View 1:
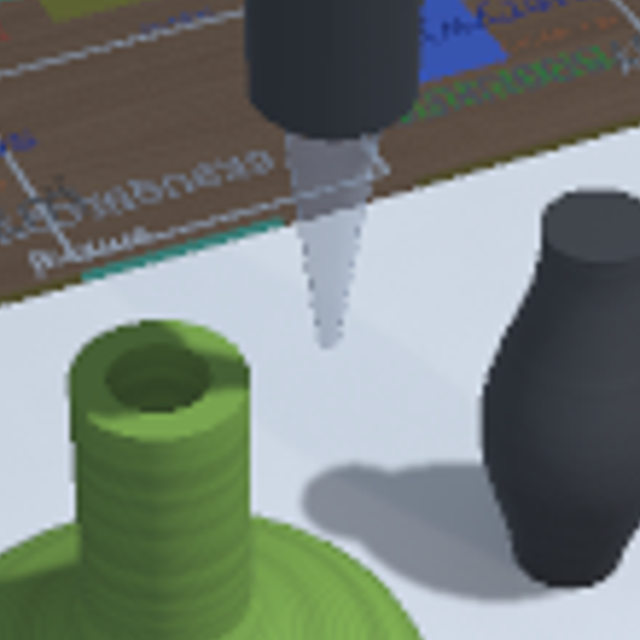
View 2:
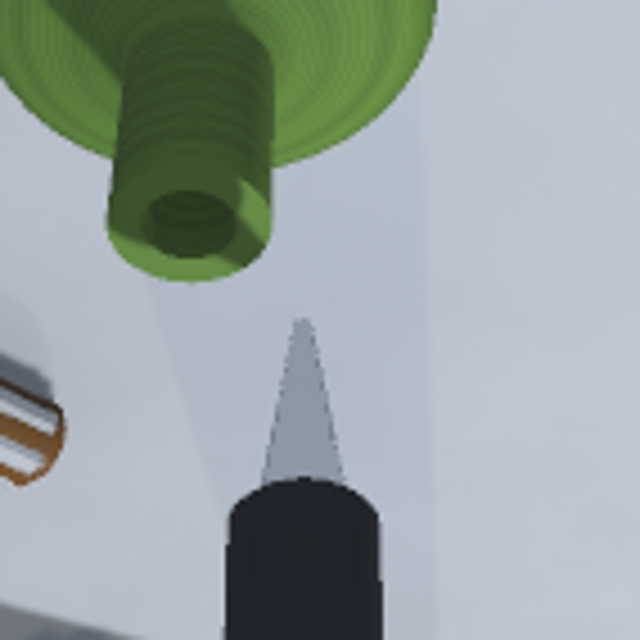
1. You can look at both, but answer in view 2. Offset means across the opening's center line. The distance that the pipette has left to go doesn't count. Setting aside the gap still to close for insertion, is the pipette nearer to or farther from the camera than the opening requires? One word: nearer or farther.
farther
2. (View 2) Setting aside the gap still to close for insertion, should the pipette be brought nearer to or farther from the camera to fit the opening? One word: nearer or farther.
nearer
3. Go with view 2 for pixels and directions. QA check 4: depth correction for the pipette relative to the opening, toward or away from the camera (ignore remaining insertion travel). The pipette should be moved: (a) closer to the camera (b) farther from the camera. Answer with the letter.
a
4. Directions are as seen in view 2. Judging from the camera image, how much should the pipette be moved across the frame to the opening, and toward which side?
11.2 mm toward the left
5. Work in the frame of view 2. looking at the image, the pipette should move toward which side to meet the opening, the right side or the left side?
the left side
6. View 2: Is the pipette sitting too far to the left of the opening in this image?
No
